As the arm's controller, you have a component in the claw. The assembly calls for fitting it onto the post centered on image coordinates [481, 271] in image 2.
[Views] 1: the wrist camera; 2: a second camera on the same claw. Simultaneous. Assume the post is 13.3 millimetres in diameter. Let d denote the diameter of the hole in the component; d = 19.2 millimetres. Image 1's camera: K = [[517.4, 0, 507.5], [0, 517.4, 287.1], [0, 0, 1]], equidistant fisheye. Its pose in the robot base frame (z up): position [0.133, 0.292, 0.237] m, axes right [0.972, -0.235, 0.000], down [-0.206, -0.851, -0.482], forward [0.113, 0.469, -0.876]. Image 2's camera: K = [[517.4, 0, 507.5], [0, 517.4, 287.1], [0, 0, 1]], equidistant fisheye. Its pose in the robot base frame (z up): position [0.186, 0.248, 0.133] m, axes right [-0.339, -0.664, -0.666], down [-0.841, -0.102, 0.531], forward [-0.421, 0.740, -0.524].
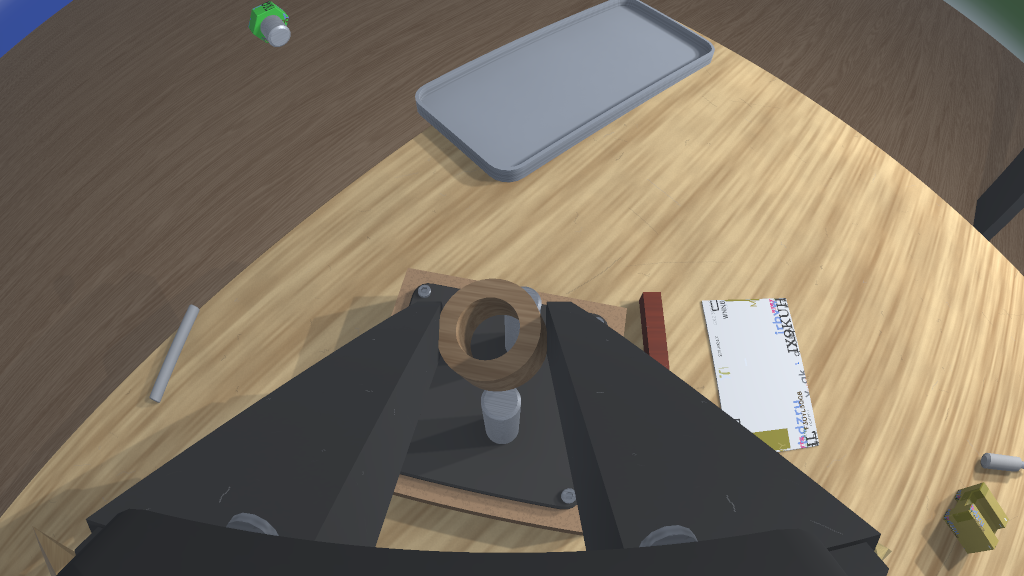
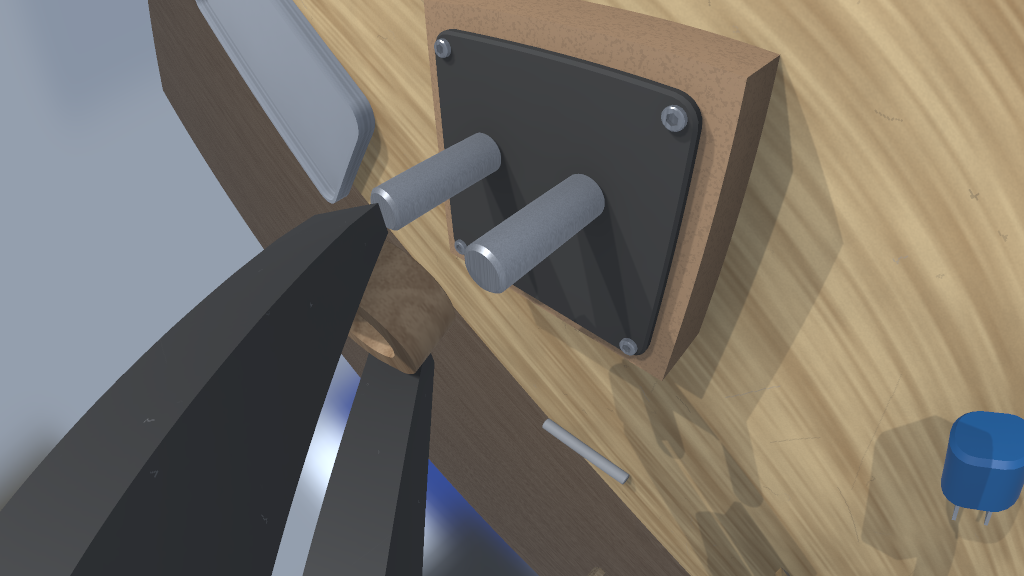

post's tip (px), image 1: [500, 400]
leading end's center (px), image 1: [499, 343]
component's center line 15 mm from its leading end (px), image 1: [487, 328]
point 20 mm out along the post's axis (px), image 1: [500, 380]
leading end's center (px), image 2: [402, 281]
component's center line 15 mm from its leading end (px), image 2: [362, 328]
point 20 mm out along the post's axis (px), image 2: [415, 321]
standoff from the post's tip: 12.1 mm
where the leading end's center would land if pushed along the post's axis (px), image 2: [439, 255]
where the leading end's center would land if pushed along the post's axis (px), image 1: [500, 357]

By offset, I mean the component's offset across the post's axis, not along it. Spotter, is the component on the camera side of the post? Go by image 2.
No

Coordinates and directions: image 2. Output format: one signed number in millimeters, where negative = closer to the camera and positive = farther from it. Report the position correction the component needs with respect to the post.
-12.3

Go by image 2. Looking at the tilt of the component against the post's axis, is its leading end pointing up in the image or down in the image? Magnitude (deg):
up, 13.4°

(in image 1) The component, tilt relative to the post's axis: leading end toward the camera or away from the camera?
away

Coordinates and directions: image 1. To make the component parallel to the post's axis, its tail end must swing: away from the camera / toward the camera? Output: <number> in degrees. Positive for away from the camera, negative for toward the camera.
5.3
